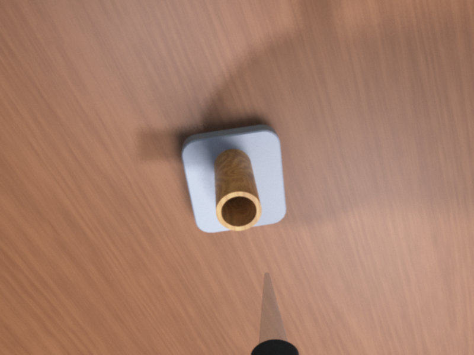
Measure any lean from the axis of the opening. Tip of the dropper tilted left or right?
Right
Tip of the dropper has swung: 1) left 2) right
2
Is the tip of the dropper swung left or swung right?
It's swung right.
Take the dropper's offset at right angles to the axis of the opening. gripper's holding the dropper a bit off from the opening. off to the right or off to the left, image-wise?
to the right
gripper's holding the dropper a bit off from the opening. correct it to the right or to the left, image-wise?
to the left
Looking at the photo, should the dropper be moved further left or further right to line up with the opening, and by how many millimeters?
Further left, 7 mm
